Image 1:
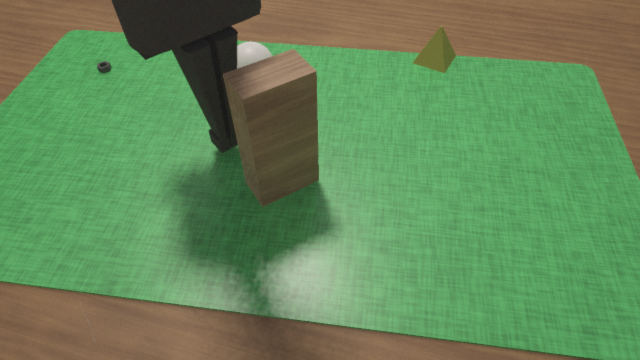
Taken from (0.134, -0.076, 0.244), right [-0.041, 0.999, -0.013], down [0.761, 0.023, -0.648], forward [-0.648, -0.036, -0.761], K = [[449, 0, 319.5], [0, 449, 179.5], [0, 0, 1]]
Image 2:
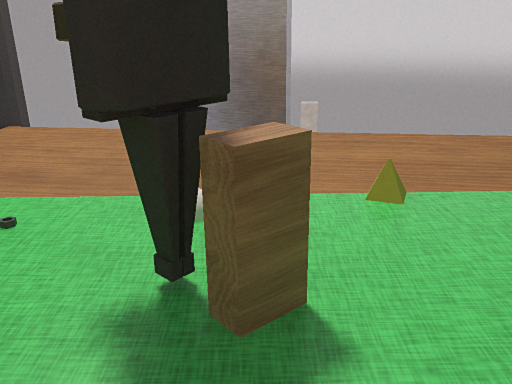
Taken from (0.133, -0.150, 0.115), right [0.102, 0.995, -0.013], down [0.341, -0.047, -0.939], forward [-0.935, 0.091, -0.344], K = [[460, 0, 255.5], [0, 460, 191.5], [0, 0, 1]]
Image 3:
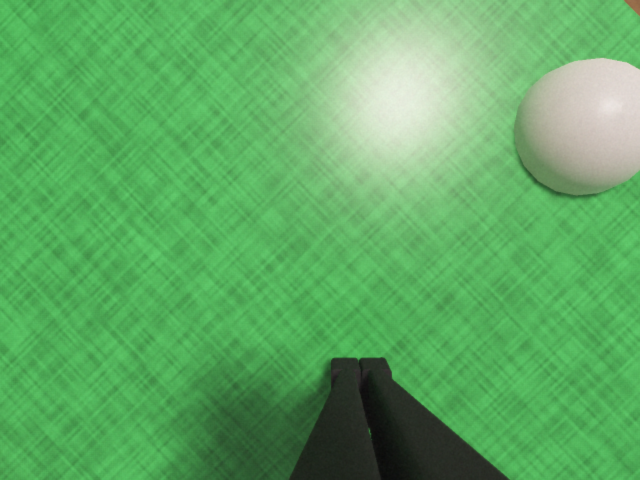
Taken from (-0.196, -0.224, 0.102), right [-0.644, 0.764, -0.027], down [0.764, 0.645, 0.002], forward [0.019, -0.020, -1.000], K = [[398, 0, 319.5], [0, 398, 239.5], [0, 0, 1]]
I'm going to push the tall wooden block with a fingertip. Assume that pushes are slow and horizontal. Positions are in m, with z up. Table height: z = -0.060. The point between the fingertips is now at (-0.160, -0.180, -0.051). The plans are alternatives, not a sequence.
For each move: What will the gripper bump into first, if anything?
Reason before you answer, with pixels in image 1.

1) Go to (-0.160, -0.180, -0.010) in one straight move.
Path of the gripper's tip: (226, 142) to (218, 109)
Height above the table: 0.009 m to 0.050 m
Nothing is in the way.
Answer: Nothing

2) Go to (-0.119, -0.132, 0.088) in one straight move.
Path of the gripper's tip: (226, 142) to (251, 33)
Height above the table: 0.009 m to 0.148 m
After 0.085 m, a finger hits the tall wooden block at (230, 71).
Answer: The tall wooden block

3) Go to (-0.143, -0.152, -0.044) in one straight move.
Path of the gripper's tip: (226, 142) to (252, 151)
Height above the table: 0.009 m to 0.016 m
After 0.028 m, a finger hits the tall wooden block at (225, 73).
Answer: The tall wooden block

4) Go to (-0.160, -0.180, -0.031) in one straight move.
Path of the gripper's tip: (226, 142) to (222, 126)
Height above the table: 0.009 m to 0.029 m
Nothing is in the way.
Answer: Nothing

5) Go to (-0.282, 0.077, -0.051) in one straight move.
Path of the gripper's tip: (226, 142) to (479, 67)
Height above the table: 0.009 m to 0.009 m
Nothing is in the way.
Answer: Nothing
